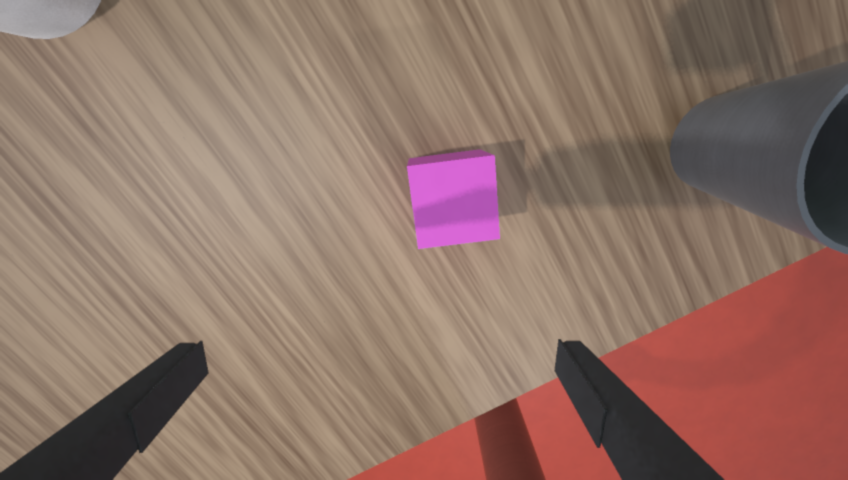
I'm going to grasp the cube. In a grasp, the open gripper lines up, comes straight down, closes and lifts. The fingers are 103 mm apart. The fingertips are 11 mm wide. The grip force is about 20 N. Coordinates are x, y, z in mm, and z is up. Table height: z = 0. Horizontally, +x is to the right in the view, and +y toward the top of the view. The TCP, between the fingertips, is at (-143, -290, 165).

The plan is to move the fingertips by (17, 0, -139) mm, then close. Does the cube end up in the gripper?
Yes

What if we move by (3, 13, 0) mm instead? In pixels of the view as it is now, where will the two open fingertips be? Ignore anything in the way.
(208, 318) and (570, 316)

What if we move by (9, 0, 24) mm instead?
(189, 417) and (628, 413)
